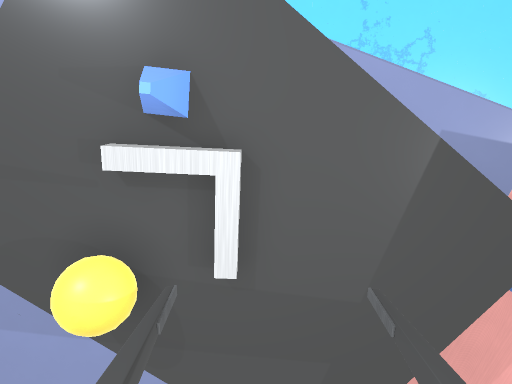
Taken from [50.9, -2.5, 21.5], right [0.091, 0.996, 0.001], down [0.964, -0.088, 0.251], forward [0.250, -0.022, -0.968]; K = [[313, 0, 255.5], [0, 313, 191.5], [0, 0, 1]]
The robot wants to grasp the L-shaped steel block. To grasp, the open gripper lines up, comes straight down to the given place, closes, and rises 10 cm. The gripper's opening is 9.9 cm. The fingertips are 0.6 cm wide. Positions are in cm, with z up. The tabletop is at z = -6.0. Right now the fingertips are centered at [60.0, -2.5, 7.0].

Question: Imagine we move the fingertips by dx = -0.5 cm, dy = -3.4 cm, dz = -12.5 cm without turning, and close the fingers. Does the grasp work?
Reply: Yes.

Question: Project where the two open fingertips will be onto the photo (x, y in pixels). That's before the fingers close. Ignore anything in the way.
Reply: [173, 211] and [282, 212]

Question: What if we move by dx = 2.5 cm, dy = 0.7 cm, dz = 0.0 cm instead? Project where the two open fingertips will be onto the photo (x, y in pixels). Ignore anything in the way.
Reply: [196, 330] and [380, 332]

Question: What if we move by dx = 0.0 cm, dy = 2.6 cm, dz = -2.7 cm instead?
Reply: [231, 261] and [395, 263]
